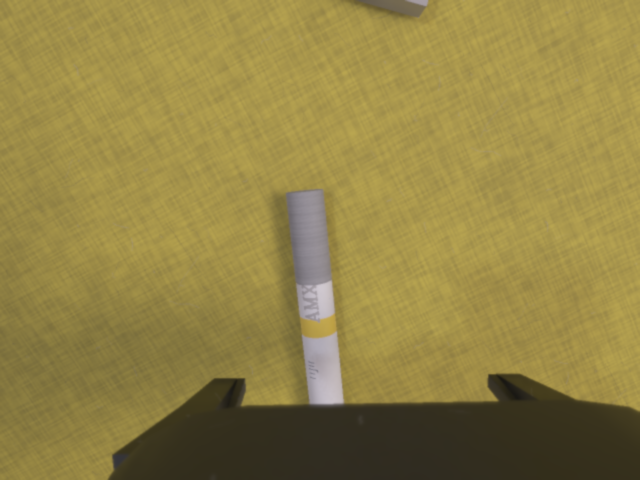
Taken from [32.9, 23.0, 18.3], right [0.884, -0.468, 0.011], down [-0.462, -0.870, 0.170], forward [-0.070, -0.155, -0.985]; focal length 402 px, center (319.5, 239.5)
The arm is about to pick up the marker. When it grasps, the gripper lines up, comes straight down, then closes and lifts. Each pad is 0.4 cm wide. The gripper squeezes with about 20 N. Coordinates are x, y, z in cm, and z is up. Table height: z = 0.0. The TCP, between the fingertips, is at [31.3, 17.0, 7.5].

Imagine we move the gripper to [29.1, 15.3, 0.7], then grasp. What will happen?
It's held firmly, and lifts cleanly.

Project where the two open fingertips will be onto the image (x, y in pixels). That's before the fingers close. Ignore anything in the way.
[246, 358] and [396, 356]

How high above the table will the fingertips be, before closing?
0.7 cm
